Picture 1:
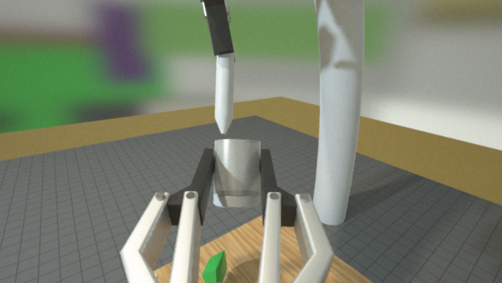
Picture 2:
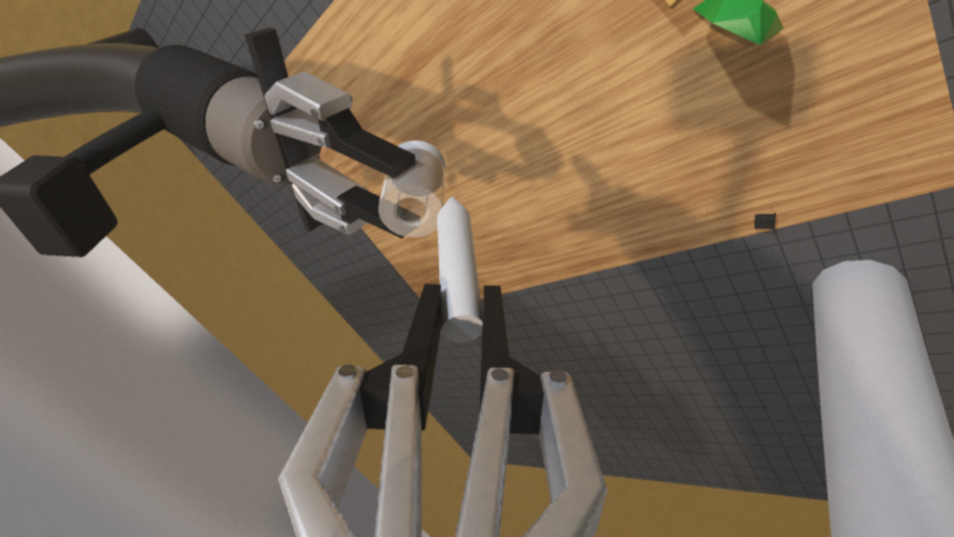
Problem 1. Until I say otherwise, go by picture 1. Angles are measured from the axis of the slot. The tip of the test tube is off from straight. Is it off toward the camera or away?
toward
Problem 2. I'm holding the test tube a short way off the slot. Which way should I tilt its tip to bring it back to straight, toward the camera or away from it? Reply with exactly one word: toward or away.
away
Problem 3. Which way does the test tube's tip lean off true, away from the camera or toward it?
Toward
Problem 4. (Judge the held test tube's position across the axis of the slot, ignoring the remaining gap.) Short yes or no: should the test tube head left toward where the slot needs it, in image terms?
No
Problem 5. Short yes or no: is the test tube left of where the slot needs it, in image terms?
Yes
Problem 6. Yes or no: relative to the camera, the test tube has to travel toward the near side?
Yes
